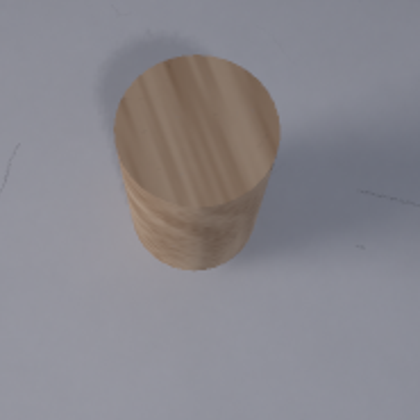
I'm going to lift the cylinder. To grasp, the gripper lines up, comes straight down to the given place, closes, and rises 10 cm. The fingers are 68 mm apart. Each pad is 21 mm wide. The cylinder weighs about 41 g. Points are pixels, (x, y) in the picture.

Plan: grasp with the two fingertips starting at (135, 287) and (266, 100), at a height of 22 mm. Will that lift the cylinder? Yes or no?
Yes
